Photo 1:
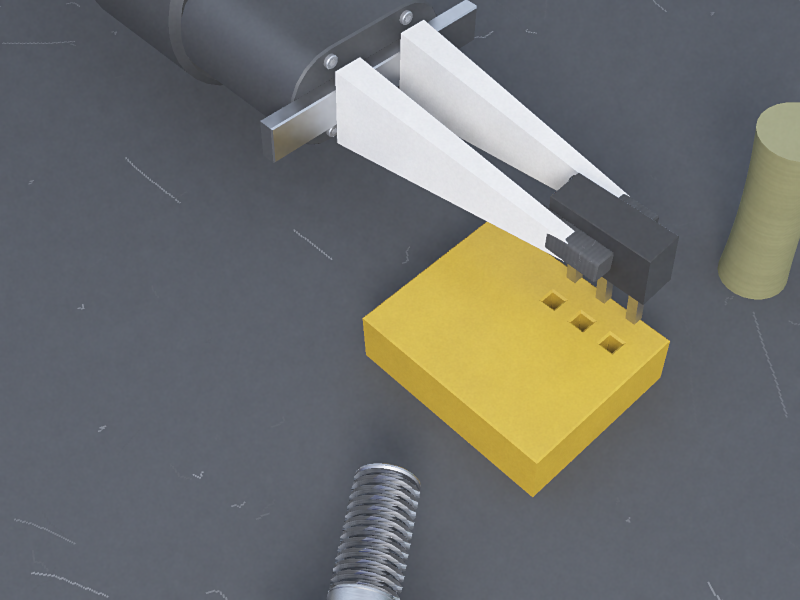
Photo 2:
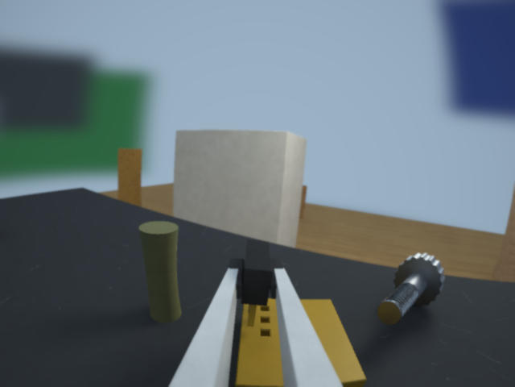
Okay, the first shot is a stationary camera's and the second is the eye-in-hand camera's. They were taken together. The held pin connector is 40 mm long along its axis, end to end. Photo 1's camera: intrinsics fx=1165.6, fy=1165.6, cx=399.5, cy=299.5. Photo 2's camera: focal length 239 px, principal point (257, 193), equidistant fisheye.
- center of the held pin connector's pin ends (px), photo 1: (603, 297)
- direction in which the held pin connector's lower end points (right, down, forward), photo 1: [0.07, 0.60, 0.80]
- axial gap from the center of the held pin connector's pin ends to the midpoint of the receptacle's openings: 5.0 mm

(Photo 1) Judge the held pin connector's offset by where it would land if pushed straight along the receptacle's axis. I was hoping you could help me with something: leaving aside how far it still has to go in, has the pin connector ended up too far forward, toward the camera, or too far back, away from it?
back

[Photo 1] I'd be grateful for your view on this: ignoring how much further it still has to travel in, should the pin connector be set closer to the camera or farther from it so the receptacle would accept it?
closer
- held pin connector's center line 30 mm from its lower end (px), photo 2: (256, 269)

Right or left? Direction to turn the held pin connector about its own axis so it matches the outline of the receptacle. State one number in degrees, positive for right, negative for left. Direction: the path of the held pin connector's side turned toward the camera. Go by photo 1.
-1
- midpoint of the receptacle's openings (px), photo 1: (582, 320)
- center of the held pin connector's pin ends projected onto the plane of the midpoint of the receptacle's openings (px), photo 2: (250, 317)

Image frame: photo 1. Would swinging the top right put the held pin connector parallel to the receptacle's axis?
yes

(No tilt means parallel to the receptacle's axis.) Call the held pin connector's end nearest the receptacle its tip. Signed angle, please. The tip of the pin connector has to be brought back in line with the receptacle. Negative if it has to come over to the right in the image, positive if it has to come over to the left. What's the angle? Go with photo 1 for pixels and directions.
2°

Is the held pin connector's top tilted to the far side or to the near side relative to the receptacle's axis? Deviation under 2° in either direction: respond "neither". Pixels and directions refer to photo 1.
neither
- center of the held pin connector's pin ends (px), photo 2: (250, 311)
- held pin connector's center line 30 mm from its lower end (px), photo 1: (610, 236)
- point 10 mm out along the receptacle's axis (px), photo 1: (585, 301)
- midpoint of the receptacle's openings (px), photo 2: (264, 319)
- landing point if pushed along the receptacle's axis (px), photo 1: (601, 306)
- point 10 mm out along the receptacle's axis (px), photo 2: (266, 306)
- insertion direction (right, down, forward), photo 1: [0.03, 0.61, 0.79]
